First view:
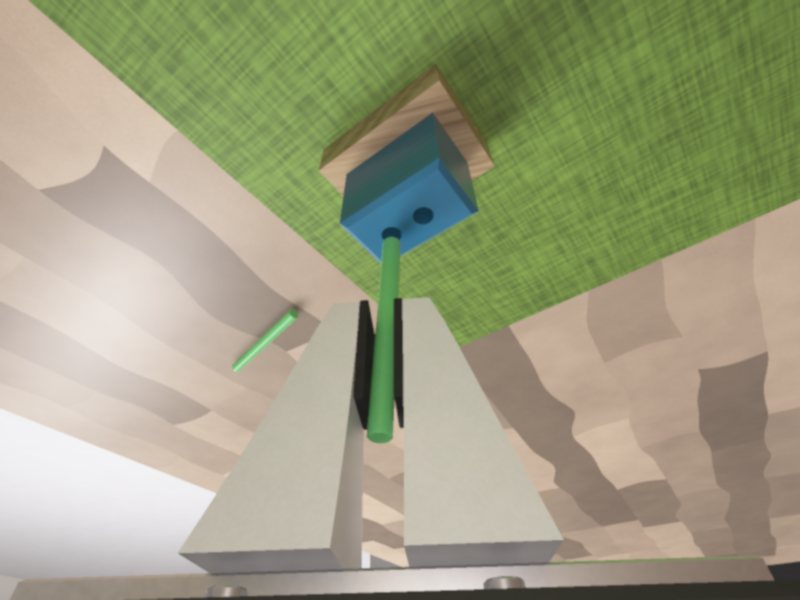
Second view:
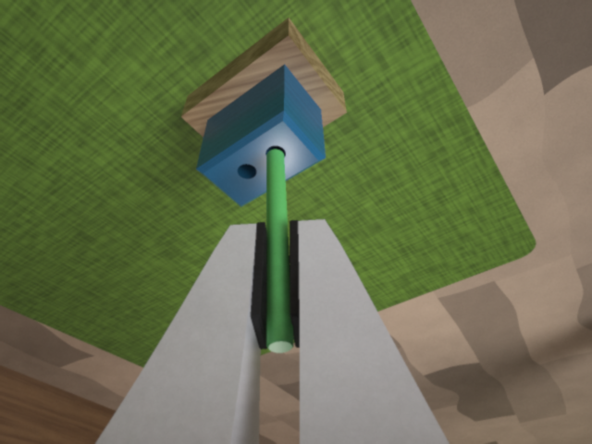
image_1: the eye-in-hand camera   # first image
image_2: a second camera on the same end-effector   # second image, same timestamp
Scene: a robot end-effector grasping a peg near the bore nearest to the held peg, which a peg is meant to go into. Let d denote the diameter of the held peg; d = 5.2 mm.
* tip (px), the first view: x=391, y=243
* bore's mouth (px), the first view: x=391, y=235
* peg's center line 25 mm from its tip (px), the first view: x=387, y=306
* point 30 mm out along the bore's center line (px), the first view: x=391, y=310
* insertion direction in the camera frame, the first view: [-0.01, -0.72, 0.69]
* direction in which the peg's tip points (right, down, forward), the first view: [0.03, -0.73, 0.69]
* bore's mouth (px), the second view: x=275, y=153
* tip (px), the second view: x=275, y=156
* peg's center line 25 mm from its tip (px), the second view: x=276, y=217
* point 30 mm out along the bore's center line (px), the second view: x=273, y=228
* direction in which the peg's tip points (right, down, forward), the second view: [-0.05, -0.72, 0.69]
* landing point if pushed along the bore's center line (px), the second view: x=275, y=150
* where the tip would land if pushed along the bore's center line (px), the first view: x=391, y=238
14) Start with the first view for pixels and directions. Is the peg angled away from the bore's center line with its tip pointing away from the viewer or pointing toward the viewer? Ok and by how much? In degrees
toward, 0.2°
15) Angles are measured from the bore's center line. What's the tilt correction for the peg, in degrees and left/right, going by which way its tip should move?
2.2° left
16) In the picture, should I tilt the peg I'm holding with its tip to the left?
Yes
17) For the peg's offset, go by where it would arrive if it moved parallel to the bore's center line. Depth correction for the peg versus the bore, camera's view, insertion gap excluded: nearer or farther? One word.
nearer
